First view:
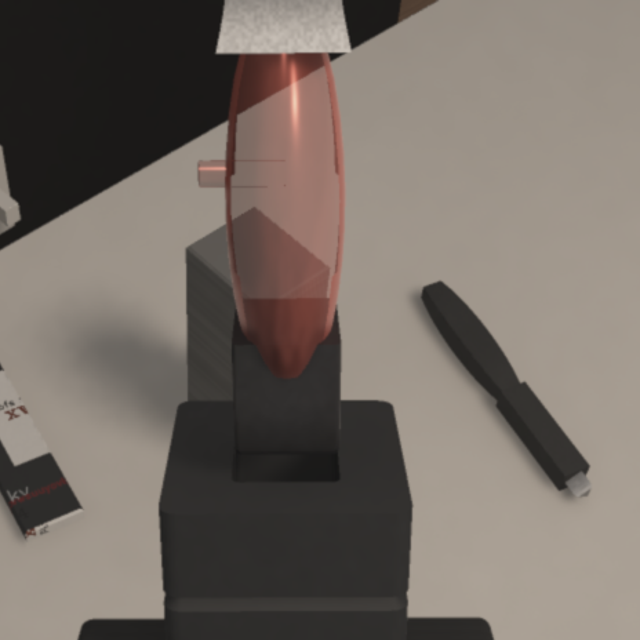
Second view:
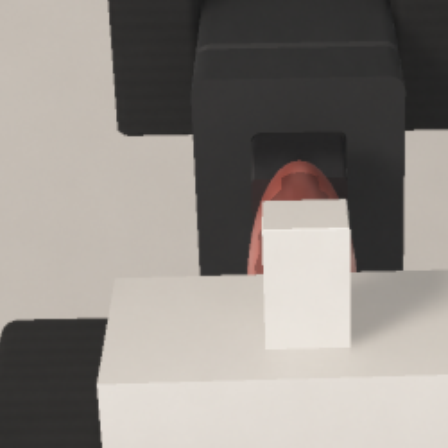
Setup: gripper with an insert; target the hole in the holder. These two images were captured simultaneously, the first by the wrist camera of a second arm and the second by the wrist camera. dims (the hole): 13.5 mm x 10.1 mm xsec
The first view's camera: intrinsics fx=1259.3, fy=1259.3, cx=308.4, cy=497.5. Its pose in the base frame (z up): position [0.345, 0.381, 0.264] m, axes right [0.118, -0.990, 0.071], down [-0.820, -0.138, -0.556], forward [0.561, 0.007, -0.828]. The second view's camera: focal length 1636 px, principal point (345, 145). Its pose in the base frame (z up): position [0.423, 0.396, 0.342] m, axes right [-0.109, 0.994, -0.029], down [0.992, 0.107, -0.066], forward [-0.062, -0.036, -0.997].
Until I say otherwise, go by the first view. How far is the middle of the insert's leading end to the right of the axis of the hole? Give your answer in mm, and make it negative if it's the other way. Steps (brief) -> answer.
Leading end at (287, 427), hole at (285, 451)
Gap along the axis ≈ 3.4 mm
Pushed straight in, it lands at (287, 459)
Its miss has a component of 1.6 px to the right
Scale that way ≈ 10.35 px/mm
Offset = 1.6 / 10.35 = 0.2 mm
Answer: 0.2
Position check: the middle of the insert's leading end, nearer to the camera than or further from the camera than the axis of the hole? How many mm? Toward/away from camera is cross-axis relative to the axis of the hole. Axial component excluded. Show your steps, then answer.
The first view: leading end at (287, 427), hole at (285, 451)
The second view: leading end at (298, 187), hole at (300, 188)
Let g be the gap along the axis, d the offset away from the first view's camera, and s the offset to the right in the first view
s ≈ 0.2 mm
In the first view it looks 2.3 mm out along the axis: 0.91 g + 0.42 d = 2.3
In the second view it looks 0.0 mm out along the axis: 0.45 g + 0.89 d = 0.0
Solving: g = 3.3 mm, d = -1.7 mm
Answer: Nearer, 1.7 mm
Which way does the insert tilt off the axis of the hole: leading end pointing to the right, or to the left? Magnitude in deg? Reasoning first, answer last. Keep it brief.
Leading end at (287, 427)
30 mm back along its center line: (284, 99)
If it were straight, that would be at (286, 99)
The difference has a component of 2.3 px to the left
At about 11.91 px/mm, that's 2.3 / 11.91 = 0.2 mm
Its rear end leans asin(0.2 / 30) = 0° that way
Answer: 0°
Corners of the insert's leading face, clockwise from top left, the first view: (241, 402), (332, 401), (337, 454), (237, 454)
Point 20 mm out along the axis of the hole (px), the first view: (285, 250)
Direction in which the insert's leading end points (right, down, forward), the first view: [0.00, 0.89, 0.45]
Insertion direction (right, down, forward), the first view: [-0.01, 0.89, 0.45]
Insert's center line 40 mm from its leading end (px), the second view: (306, 401)
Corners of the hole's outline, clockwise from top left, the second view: (251, 133), (346, 131), (347, 241), (255, 243)
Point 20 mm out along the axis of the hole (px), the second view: (302, 280)
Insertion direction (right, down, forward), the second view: [-0.04, -0.43, 0.90]
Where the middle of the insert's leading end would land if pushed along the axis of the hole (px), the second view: (298, 173)
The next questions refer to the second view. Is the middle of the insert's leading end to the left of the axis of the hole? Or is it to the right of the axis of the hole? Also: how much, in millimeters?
Left, 0.1 mm
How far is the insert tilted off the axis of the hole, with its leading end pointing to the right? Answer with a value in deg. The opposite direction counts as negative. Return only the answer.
0
